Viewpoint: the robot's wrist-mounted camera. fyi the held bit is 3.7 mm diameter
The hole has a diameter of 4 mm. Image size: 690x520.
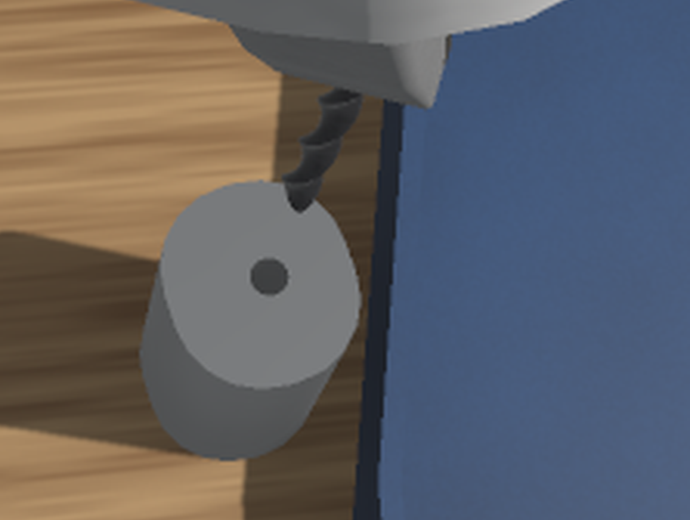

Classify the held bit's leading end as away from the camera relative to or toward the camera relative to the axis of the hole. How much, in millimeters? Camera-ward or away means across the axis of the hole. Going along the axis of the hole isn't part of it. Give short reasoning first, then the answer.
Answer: Leading end at [295, 194], hole at [269, 276]
Gap along the axis ≈ 26.9 mm
Pushed straight in, it lands at [262, 277]
Its miss has a component of 3.1 px toward the camera
Scale that way ≈ 9.32 px/mm
Offset = 3.1 / 9.32 = 0.3 mm
Answer: toward, 0.3 mm

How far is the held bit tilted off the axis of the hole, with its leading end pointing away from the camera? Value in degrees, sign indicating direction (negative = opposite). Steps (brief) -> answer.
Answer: If it were straight, the held bit would be seen about 20° from end-on
It's seen about 22° from end-on
Its top leans 22 - 20 = 2° away from the camera, so its leading end points toward the camera
Answer: -2
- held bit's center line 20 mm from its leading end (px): [334, 112]
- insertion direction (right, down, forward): [-0.16, 0.37, 0.92]
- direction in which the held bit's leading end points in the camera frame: [-0.20, 0.39, 0.90]
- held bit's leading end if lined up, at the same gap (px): [302, 193]
